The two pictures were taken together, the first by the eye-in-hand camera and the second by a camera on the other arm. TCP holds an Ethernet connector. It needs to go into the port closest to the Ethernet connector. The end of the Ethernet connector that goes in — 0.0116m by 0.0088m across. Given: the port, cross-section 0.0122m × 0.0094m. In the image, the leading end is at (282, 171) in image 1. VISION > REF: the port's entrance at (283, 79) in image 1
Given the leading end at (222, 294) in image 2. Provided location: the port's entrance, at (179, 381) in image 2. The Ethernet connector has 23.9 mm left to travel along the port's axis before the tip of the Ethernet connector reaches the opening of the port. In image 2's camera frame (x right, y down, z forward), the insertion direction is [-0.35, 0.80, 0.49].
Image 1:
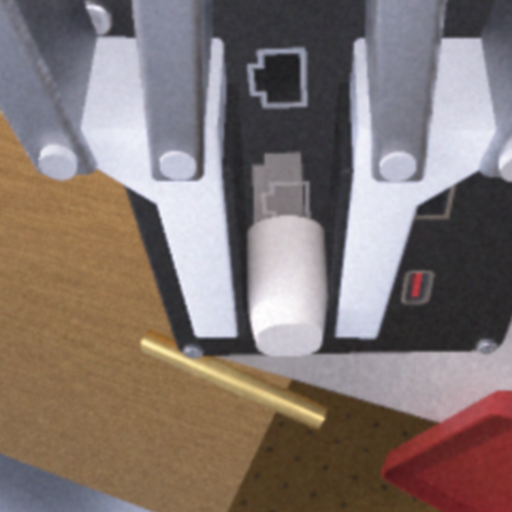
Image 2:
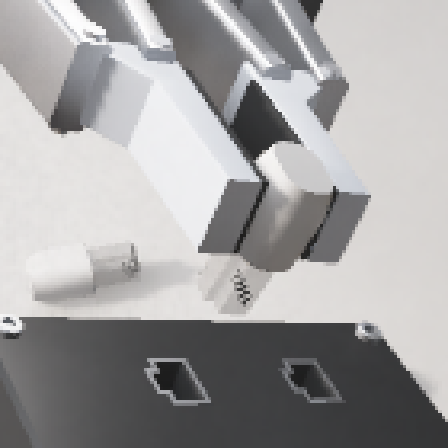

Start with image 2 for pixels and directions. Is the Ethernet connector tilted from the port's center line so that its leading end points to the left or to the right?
left

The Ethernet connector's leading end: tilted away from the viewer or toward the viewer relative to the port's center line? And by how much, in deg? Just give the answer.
away, 5°

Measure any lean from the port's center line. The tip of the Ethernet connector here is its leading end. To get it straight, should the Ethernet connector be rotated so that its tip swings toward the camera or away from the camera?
Toward the camera

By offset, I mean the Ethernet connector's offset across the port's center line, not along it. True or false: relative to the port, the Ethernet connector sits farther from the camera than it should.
False

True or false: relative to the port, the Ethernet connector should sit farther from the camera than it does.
True

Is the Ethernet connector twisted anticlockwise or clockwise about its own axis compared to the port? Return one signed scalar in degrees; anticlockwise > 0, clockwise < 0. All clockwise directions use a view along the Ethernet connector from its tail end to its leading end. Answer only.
-3
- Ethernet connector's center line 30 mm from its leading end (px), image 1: (288, 316)
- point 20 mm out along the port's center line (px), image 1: (282, 152)
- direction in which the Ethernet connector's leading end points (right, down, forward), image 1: [-0.03, -0.94, 0.35]
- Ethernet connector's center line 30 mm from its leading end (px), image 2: (292, 185)
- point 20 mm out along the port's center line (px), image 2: (213, 306)
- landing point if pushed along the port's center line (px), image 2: (181, 384)
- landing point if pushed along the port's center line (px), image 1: (283, 83)

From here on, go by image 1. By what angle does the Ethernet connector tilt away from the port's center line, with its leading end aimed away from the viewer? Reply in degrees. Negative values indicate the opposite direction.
-8

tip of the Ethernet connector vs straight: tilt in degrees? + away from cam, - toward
-8°

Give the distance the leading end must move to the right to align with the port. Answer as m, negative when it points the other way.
-0.0001
